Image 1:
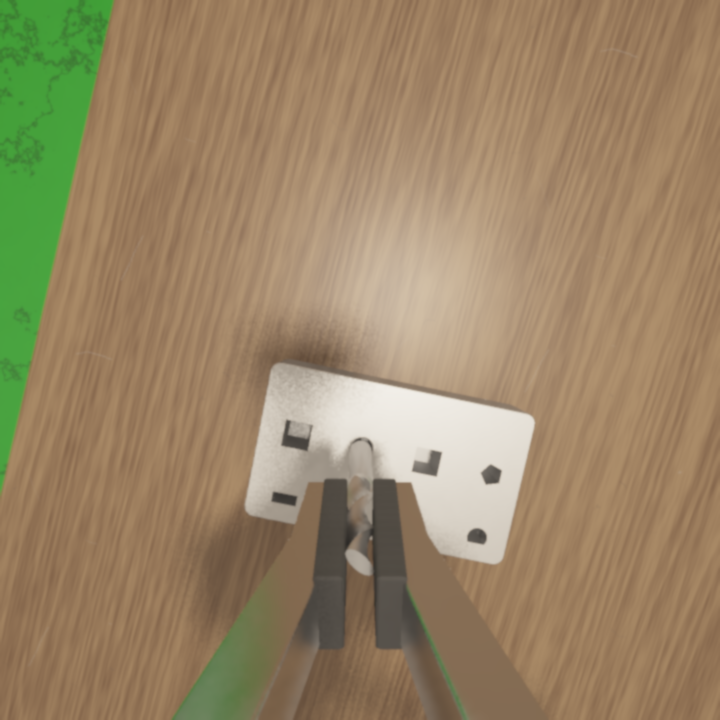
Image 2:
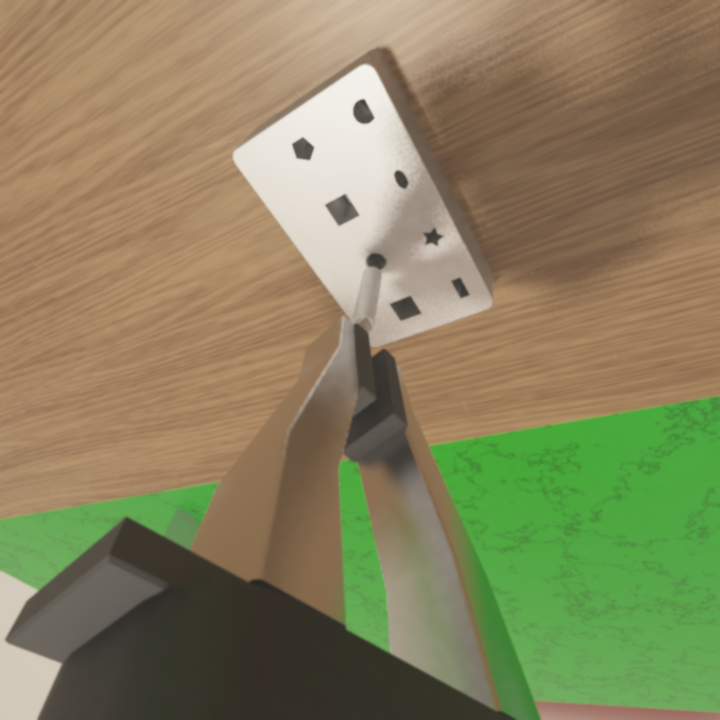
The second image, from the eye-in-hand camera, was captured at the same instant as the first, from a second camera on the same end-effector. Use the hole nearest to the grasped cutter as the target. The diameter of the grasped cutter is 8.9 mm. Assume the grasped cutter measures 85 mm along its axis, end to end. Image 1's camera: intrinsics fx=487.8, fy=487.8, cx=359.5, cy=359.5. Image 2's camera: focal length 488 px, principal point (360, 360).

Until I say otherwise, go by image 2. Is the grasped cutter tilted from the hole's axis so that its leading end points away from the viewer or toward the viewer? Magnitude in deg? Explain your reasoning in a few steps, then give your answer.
If it were straight, the grasped cutter would be seen about 34° from end-on
It's seen about 32° from end-on
Its tail end leans 34 - 32 = 2° toward the viewer, so its leading end points away from the viewer
So: away, 2°
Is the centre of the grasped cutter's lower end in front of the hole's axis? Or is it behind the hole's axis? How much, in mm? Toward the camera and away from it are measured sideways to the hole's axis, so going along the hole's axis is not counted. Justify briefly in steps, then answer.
Image 2: leading end at (372, 274), hole at (376, 262)
Image 1: leading end at (360, 450), hole at (362, 448)
Let g be the gap along the axis, d the offset away from image 2's camera, and s the offset to the right in image 2
s ≈ -0.1 mm
In image 2 it looks 5.3 mm out along the axis: 0.55 g + 0.84 d = 5.3
In image 1 it looks 0.8 mm out along the axis: 0.25 g - 0.81 d + 0.54 s = 0.8
Solving: g = 7.6 mm, d = 1.3 mm
So: behind, 1.3 mm
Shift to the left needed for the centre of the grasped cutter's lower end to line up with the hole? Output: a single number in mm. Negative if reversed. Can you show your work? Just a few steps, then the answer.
Leading end at (372, 274), hole at (376, 262)
Gap along the axis ≈ 7.7 mm
Pushed straight in, it lands at (375, 265)
Its miss has a component of 0.3 px to the left
Scale that way ≈ 2.18 px/mm
Offset = 0.3 / 2.18 = 0.1 mm
So: -0.1
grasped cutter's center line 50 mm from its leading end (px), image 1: (360, 501)
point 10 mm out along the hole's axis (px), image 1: (362, 454)
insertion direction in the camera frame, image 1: [0.00, -0.07, 1.00]
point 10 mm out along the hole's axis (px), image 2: (372, 274)
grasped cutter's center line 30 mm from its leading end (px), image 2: (364, 313)
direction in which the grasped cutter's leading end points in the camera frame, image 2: [0.12, -0.65, 0.75]
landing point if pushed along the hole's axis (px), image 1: (360, 445)
